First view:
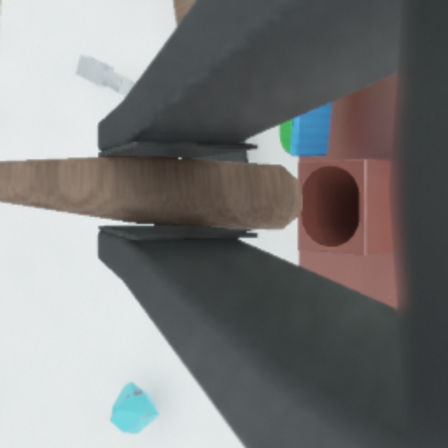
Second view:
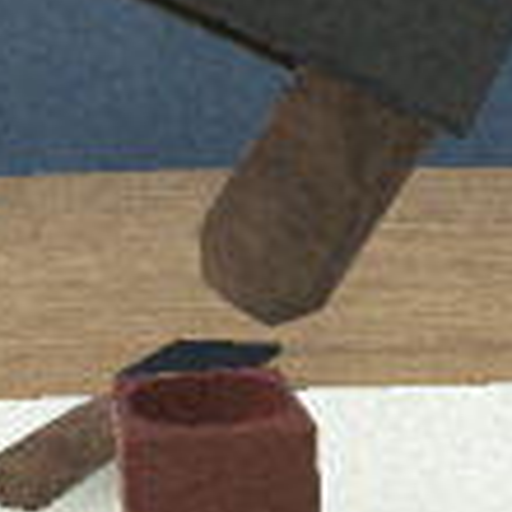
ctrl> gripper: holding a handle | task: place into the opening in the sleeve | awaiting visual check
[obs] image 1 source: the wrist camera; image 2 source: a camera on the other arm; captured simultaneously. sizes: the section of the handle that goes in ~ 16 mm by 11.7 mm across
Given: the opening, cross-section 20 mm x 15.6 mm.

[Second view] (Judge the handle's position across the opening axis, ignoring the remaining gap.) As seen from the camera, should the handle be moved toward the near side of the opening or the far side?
far
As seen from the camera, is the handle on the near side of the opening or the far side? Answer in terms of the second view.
near
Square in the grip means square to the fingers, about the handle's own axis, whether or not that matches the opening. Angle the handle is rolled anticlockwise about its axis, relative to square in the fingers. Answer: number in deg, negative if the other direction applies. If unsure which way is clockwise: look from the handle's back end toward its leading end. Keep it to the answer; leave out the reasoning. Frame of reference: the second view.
27
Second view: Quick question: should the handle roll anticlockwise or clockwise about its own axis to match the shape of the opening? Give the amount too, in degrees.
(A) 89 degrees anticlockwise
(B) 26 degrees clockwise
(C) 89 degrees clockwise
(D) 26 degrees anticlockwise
B
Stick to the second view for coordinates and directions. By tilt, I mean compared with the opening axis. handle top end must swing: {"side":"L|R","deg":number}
{"side":"L","deg":34}
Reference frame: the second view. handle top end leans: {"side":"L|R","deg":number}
{"side":"R","deg":34}
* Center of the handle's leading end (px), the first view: (295, 198)
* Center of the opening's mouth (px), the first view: (329, 206)
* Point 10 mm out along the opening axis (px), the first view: (308, 207)
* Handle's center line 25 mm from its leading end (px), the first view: (194, 192)
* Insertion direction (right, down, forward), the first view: [0.72, 0.00, 0.69]
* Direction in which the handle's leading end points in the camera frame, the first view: [0.98, 0.06, 0.17]
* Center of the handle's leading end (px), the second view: (238, 301)
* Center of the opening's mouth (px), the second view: (207, 398)
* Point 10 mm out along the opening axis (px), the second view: (202, 300)
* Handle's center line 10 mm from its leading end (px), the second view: (293, 215)
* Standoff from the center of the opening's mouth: 10.1 mm
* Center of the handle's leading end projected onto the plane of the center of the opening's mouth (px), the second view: (241, 401)
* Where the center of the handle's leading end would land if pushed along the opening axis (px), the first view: (317, 197)
